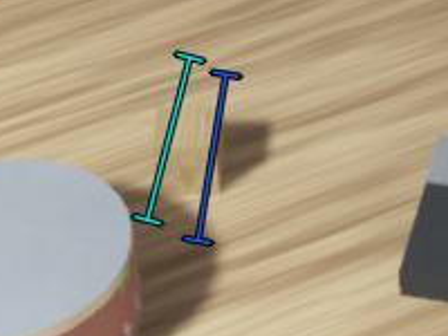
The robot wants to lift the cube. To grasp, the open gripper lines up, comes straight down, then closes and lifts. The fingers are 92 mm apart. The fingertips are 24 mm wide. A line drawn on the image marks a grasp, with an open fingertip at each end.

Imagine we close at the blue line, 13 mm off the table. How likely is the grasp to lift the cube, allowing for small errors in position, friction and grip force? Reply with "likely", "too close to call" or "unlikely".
likely
